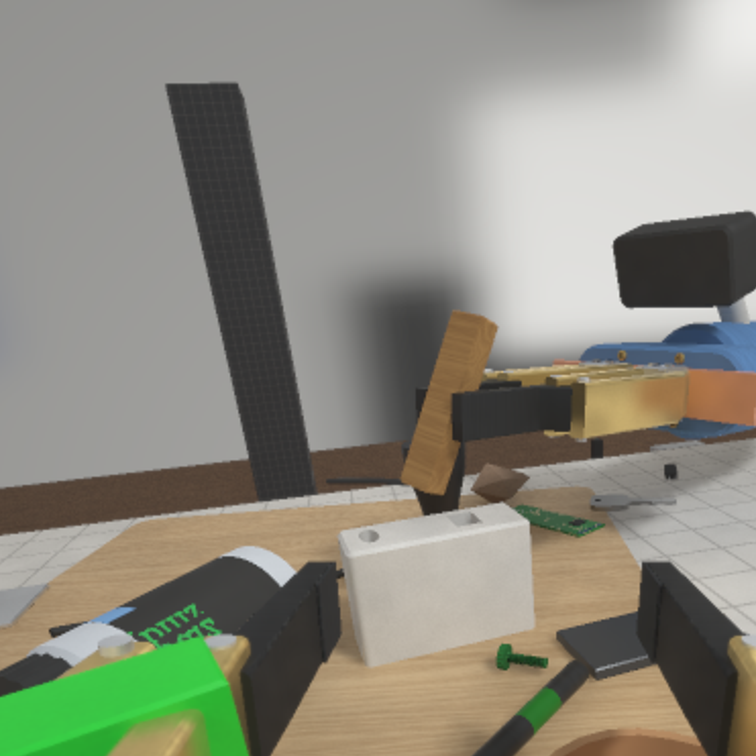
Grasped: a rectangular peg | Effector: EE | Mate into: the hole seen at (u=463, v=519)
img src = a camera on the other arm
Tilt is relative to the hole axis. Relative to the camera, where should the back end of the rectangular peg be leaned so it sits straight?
Toward the camera
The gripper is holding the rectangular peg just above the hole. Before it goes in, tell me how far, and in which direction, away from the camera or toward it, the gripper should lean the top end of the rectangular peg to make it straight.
10 degrees, toward the camera
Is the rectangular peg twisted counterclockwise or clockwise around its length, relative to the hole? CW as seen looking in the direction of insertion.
Counterclockwise
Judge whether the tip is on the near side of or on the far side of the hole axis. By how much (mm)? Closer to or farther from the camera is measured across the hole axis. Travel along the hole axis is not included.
Hard to tell from this view: probably between 4.0 mm to the near side and 7.0 mm to the far side. I'd look again from closer, or from another side.
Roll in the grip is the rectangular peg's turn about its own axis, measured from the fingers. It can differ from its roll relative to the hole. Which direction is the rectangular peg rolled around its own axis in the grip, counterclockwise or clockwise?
Counterclockwise
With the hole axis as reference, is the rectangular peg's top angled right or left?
Right
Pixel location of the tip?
[421, 489]
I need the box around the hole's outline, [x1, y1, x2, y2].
[445, 511, 482, 526]
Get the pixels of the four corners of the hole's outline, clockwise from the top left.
[445, 516], [470, 511], [482, 522], [456, 526]
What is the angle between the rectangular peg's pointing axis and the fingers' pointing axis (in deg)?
69 deg
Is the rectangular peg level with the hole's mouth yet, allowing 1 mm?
No
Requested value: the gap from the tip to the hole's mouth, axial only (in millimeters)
12.3 mm
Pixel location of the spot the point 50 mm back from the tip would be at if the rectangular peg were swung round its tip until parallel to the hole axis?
[405, 354]
